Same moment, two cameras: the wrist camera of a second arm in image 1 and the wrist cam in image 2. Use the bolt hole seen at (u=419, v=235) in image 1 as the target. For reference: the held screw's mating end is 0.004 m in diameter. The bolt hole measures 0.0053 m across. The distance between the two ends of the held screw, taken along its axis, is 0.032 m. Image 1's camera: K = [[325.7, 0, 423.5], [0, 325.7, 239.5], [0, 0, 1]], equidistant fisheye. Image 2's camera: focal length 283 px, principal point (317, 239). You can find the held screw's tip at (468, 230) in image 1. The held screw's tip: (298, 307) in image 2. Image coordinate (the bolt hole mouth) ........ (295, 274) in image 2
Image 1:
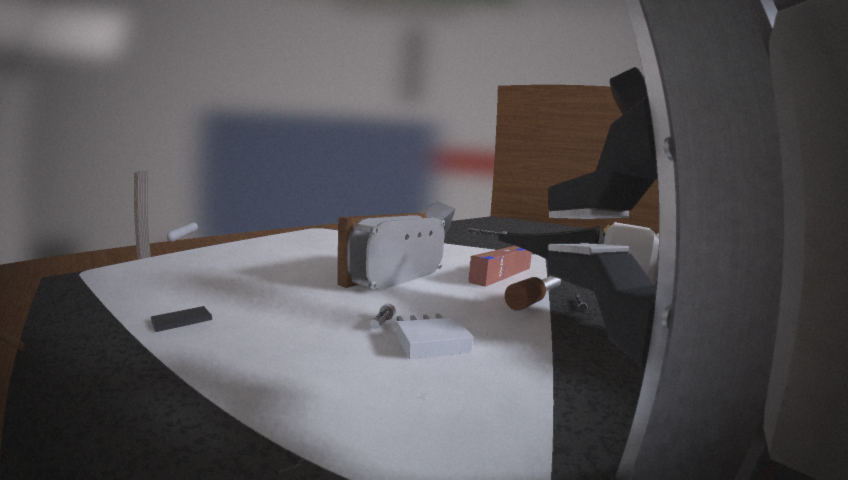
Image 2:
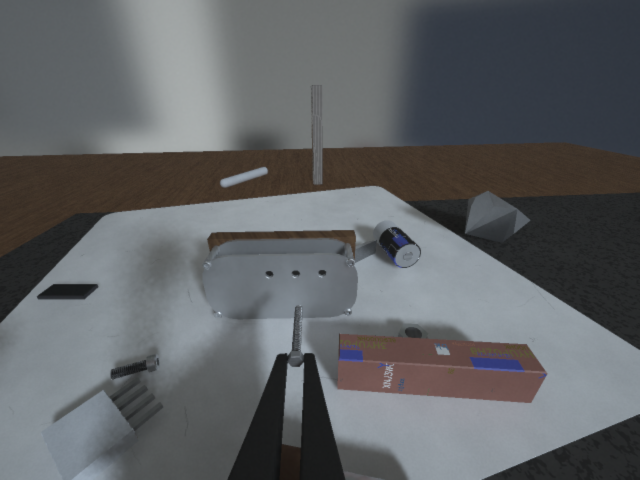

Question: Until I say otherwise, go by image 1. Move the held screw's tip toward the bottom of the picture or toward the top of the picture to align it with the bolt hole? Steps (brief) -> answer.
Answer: Tip at (468, 230), bolt hole at (419, 235)
Gap along the axis ≈ 43.1 mm
Pushed straight in, it lands at (423, 223)
Its miss has a component of 12.0 px toward the top of the picture
Scale that way ≈ 1.17 px/mm
Offset = 12.0 / 1.17 = 10.3 mm
So: Down
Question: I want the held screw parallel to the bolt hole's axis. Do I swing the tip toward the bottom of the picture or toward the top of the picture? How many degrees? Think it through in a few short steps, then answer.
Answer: Tip at (468, 230)
20 mm back along its center line: (491, 233)
If it were straight, that would be at (491, 233)
The difference has a component of 0.0 px toward the top of the picture
At about 1.32 px/mm, that's 0.0 / 1.32 = 0.0 mm
Its tail end leans asin(0.0 / 20) = 0° that way
So: 0 deg
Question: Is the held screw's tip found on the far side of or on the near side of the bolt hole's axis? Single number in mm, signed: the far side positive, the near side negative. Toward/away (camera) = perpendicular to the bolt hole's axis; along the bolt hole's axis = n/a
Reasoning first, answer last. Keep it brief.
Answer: Image 1: tip at (468, 230), bolt hole at (419, 235)
Image 2: tip at (298, 307), bolt hole at (295, 274)
Let g be the gap along the axis, d the offset away from image 1's camera, and s the offset downward in image 1
s ≈ -10.2 mm
In image 1 it looks 36.8 mm out along the axis: 0.82 g + 0.57 d + 0.01 s = 36.8
In image 2 it looks 3.1 mm across the axis (right is positive): 1.0 d - 0.04 s = 3.1
Solving: g = 43.1 mm, d = 2.7 mm
So: +2.7
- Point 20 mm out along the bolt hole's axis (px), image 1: (439, 238)
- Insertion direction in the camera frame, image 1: [-0.82, -0.14, 0.56]
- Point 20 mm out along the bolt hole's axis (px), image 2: (293, 293)
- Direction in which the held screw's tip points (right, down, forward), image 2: [-0.02, -0.47, 0.88]
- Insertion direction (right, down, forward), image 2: [-0.02, -0.47, 0.88]
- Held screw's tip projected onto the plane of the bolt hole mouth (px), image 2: (301, 261)
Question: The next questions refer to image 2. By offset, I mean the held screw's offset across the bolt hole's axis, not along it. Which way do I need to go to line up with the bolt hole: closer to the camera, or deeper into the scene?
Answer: Deeper into the scene.
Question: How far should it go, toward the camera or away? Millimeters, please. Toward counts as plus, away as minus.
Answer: -10.1 mm
